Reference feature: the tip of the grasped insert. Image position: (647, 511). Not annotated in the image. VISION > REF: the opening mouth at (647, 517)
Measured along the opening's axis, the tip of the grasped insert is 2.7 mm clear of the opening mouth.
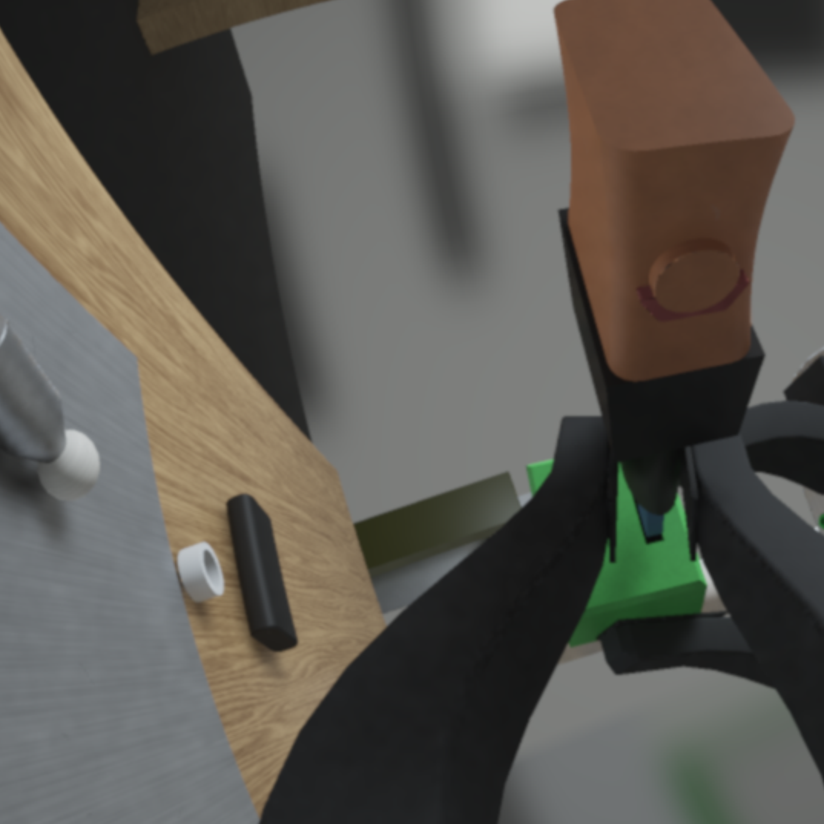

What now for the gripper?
It's lined up and straight, so push it straight in.
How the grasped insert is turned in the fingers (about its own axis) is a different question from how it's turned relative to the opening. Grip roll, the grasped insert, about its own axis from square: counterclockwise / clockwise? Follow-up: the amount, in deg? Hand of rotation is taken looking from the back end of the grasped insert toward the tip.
14 degrees counterclockwise
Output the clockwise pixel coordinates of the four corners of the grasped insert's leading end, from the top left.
(633, 489), (648, 486), (662, 532), (646, 536)
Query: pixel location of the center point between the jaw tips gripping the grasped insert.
(648, 437)
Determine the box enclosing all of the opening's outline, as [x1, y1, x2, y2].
[631, 490, 664, 544]
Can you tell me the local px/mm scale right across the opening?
5.4
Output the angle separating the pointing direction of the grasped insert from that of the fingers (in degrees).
57
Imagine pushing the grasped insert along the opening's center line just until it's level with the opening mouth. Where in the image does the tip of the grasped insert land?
(647, 517)
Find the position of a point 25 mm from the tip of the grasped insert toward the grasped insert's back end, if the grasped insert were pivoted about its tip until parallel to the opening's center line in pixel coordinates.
(648, 440)
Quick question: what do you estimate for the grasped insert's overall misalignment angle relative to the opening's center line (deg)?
0
